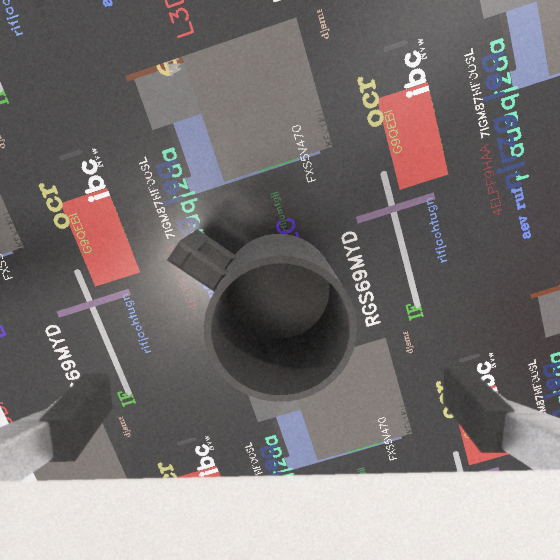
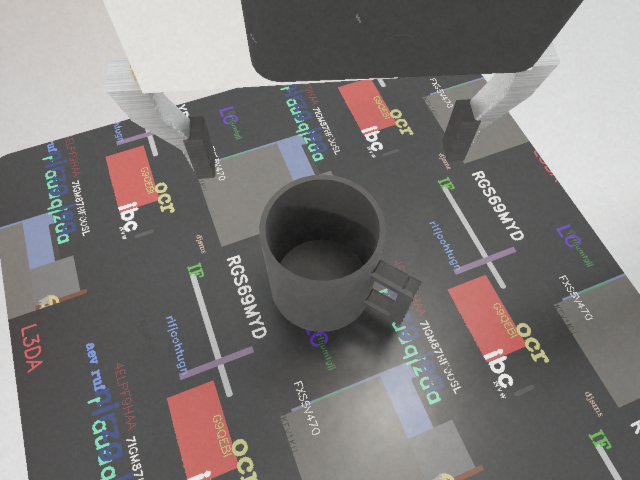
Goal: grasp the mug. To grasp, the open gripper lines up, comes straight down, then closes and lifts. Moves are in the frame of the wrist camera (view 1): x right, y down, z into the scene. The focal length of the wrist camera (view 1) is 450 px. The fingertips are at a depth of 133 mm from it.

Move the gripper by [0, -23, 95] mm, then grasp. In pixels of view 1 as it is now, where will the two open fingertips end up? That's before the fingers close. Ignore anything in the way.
[182, 298] and [375, 295]

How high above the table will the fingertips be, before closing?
70 mm

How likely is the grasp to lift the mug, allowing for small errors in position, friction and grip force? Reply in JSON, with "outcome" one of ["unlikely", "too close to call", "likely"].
{"outcome": "likely"}

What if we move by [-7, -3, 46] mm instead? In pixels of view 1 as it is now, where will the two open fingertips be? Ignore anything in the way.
[136, 354] and [383, 349]

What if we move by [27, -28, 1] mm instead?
[203, 294] and [532, 289]

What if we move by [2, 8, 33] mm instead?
[151, 389] and [416, 384]

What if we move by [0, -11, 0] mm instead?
[111, 355] and [442, 349]

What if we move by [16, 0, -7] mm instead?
[158, 397] and [507, 390]

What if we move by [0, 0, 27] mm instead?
[139, 372] and [415, 367]

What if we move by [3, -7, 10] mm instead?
[133, 362] and [440, 356]
